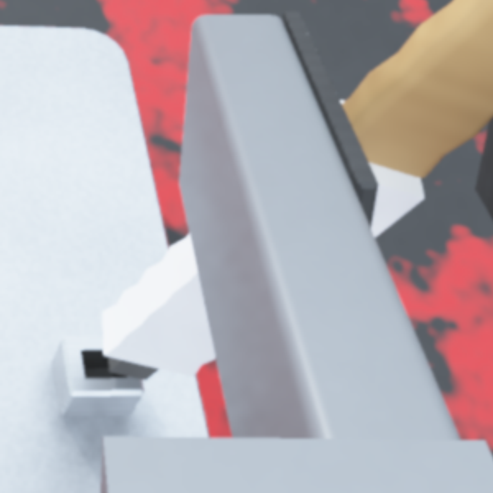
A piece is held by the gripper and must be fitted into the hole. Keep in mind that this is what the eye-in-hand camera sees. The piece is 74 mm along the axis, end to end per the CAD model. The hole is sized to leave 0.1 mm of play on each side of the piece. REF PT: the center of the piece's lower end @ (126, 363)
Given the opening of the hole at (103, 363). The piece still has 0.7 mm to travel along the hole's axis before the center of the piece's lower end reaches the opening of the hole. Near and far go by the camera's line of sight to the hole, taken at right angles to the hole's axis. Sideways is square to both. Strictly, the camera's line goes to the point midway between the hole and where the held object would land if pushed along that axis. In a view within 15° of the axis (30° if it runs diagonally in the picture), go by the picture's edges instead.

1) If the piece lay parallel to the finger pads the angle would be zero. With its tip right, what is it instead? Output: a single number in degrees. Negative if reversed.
-25
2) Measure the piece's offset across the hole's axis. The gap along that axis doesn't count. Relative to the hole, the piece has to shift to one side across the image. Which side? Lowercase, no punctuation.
left
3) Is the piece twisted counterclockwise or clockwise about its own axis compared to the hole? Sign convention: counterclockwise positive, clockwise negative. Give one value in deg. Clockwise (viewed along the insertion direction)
-8
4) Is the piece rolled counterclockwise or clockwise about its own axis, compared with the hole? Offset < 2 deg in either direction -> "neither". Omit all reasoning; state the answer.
clockwise
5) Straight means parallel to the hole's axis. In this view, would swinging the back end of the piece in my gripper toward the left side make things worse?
No
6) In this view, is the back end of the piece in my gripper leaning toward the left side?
No
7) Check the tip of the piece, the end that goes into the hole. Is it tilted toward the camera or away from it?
Toward the camera
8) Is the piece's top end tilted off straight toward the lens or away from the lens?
Away from the lens, 7 degrees.
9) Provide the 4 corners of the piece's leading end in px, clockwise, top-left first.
(107, 345), (144, 354), (145, 381), (108, 372)
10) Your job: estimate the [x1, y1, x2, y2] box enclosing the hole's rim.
[80, 348, 127, 378]
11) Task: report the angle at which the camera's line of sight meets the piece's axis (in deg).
40 deg
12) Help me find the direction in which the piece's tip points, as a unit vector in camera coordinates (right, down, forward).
[-0.40, 0.55, 0.74]
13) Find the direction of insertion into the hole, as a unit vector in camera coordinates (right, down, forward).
[-0.16, 0.59, 0.79]
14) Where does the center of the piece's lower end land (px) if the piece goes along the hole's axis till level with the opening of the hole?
(124, 366)
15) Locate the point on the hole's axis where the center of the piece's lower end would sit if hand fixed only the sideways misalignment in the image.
(105, 360)
